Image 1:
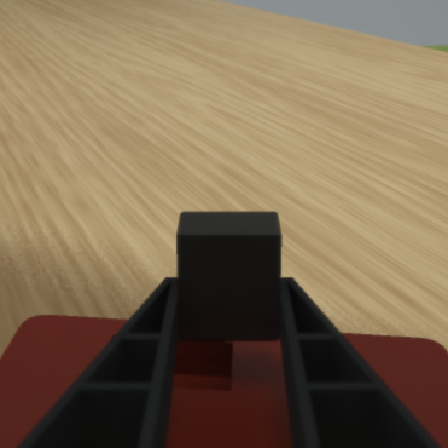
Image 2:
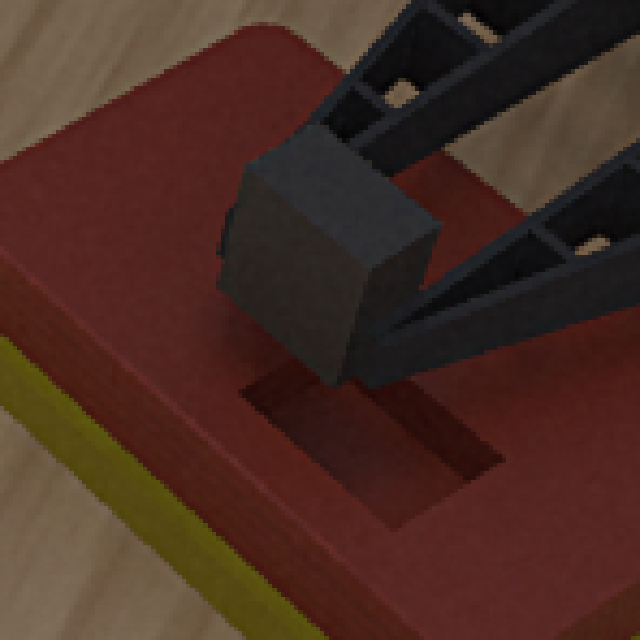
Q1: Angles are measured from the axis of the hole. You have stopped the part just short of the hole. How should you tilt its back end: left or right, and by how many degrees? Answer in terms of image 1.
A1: Right, 3°
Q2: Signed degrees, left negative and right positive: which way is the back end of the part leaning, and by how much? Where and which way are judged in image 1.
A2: -3°
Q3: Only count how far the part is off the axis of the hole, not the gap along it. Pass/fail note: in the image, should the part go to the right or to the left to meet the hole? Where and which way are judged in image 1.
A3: To the left
